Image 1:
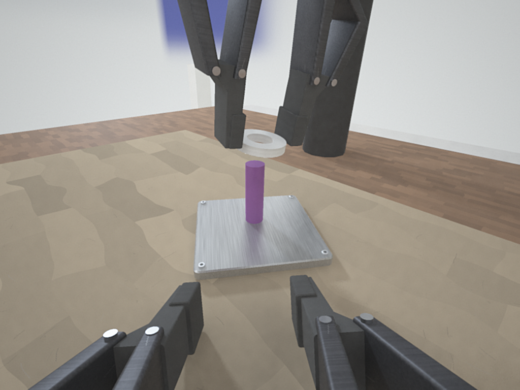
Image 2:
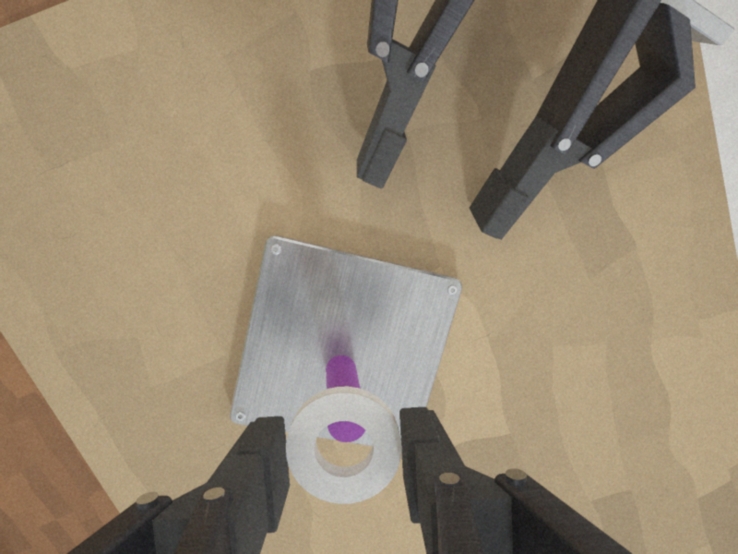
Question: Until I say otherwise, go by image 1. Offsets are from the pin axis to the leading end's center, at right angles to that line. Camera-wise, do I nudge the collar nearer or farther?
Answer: farther
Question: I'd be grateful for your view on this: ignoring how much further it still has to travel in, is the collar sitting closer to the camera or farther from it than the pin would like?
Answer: closer
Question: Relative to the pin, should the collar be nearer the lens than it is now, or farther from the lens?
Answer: Farther
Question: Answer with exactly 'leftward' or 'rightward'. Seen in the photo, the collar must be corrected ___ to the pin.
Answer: leftward
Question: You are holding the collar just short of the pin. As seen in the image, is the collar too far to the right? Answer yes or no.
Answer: Yes
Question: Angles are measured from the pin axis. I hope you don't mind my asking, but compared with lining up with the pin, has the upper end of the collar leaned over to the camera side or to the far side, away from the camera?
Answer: Camera side
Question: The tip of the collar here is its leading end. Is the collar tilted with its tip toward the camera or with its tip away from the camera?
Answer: It's tilted 4° with its tip away from the camera.
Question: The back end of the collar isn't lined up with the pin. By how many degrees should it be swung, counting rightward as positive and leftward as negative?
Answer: -8°
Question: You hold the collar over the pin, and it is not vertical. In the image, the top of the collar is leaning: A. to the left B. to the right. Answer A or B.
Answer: B
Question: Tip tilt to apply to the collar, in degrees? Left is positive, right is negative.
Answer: -8°
